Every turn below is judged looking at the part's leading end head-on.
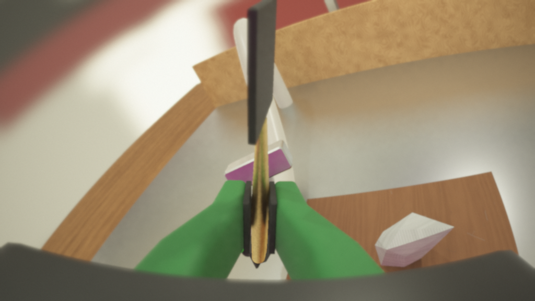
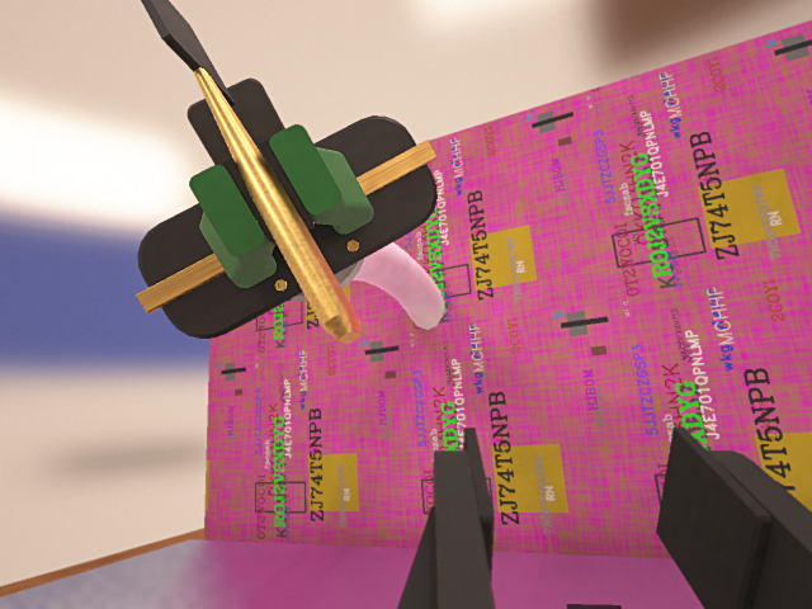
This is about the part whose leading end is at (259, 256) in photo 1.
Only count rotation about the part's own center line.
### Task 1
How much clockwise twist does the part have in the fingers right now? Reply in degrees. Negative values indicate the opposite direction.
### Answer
-11
